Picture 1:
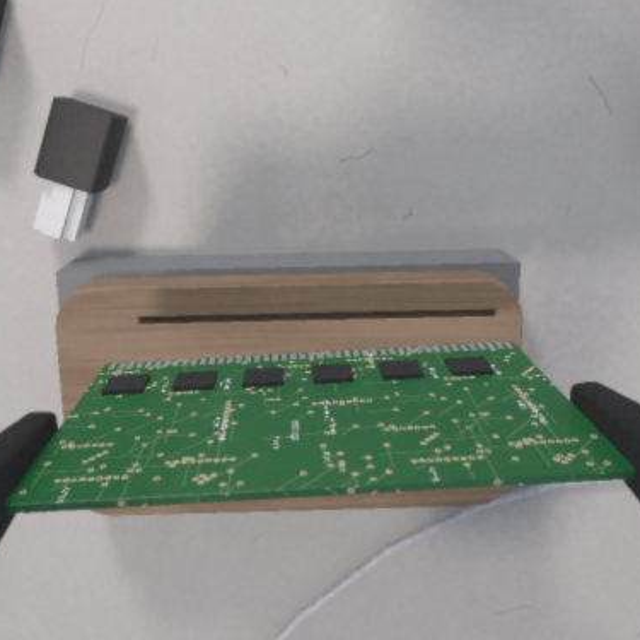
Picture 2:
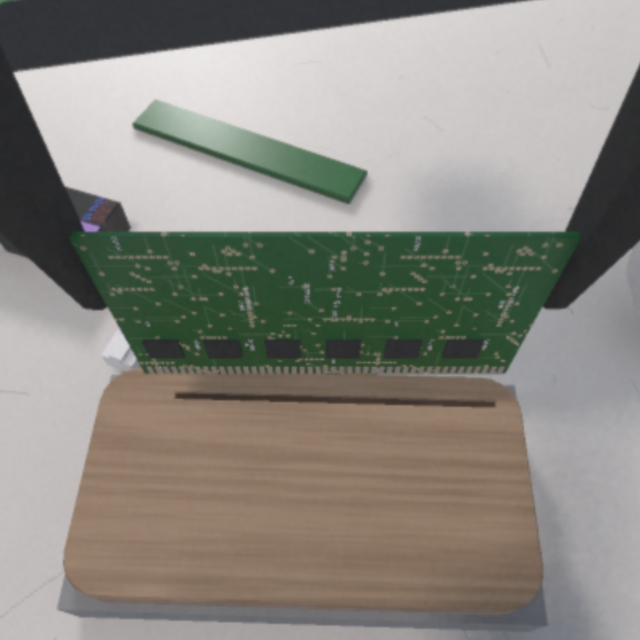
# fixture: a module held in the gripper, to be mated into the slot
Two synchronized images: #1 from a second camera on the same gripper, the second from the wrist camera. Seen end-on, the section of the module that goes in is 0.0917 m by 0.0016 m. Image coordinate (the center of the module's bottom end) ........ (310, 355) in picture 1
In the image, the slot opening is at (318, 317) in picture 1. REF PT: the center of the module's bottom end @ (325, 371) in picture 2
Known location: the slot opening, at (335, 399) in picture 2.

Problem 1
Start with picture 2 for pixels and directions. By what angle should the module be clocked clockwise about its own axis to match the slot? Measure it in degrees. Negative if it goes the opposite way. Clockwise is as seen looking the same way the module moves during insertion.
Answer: 1.8
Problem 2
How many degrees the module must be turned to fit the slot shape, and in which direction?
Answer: 1.8° clockwise
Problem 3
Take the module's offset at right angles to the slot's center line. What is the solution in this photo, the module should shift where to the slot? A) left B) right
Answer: B
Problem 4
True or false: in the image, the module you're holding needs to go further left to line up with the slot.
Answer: False
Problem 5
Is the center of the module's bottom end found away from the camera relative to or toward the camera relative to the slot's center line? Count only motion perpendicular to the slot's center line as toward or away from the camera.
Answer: toward
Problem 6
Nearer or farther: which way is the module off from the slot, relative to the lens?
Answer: Nearer
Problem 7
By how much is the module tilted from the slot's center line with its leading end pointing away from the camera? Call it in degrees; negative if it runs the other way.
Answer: 0.0
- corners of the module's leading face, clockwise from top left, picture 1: (116, 362), (502, 341), (502, 348), (117, 369)
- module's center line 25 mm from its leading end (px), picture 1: (314, 405)
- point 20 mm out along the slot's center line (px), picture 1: (322, 345)
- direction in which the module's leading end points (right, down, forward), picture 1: [-0.02, -0.17, 0.98]
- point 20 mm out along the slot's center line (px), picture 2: (336, 366)
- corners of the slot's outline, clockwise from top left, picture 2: (182, 392), (488, 401), (489, 407), (181, 398)
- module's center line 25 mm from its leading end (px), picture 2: (325, 317)
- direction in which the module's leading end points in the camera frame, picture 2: [0.00, 0.49, 0.87]
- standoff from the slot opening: 20.9 mm
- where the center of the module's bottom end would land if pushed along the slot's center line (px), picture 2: (325, 405)
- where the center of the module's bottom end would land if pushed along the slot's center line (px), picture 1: (307, 324)
